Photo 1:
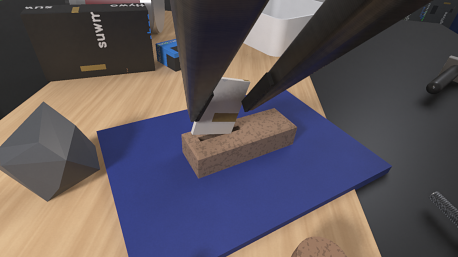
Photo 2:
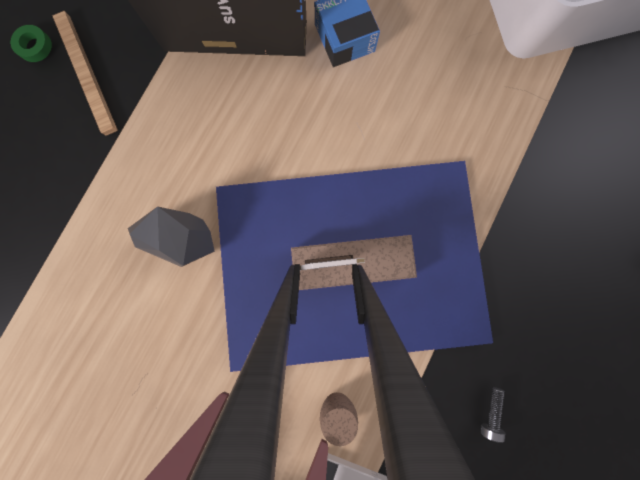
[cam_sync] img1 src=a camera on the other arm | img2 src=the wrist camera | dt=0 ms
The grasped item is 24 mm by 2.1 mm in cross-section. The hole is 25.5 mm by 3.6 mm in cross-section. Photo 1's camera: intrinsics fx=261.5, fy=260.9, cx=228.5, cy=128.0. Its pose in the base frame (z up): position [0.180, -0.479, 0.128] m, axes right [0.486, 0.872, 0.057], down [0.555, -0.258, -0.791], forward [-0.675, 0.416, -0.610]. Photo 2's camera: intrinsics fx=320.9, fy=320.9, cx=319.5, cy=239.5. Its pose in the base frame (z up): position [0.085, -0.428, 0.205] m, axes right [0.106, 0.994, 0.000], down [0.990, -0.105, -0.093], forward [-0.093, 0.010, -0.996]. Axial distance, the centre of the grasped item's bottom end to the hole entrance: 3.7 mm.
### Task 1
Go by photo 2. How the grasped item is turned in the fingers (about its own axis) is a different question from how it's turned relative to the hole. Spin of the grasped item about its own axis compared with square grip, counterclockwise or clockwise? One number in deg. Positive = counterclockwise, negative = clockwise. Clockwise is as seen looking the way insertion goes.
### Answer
7
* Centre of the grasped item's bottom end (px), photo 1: [211, 133]
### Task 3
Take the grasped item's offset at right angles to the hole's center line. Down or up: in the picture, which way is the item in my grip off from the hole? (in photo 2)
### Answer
down
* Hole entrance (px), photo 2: [329, 260]
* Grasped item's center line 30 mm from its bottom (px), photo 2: [337, 263]
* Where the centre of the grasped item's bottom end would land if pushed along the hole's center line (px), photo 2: [317, 266]
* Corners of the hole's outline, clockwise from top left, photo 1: [197, 137], [237, 125], [241, 128], [200, 141]
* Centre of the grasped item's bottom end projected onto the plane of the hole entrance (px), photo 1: [211, 138]
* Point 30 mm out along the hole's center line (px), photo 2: [331, 258]
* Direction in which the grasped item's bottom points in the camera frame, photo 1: [-0.31, 0.83, 0.46]
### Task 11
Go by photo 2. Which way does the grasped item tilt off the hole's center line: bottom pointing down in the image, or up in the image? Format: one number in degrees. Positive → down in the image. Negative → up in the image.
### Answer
2
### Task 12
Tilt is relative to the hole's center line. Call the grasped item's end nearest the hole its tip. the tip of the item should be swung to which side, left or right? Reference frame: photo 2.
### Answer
right
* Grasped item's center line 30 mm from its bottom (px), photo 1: [229, 82]
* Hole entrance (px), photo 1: [220, 133]
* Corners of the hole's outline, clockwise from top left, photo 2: [304, 259], [352, 254], [353, 261], [305, 266]
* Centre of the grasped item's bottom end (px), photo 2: [317, 266]
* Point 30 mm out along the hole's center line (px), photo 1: [222, 85]
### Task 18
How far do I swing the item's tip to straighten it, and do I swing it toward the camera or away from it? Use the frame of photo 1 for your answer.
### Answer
8°, away from the camera
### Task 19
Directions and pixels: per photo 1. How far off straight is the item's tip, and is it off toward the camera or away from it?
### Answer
8°, toward the camera
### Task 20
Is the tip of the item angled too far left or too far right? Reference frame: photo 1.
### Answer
Too far left
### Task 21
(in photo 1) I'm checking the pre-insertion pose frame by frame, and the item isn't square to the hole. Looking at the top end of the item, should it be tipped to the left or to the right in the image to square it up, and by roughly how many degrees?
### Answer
To the left, about 15°
